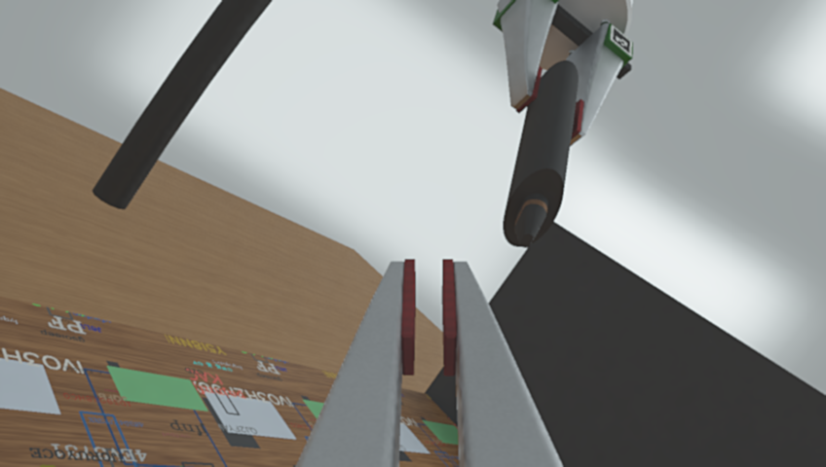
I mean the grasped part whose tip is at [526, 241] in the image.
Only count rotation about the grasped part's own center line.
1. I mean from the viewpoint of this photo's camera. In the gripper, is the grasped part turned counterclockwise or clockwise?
Counterclockwise
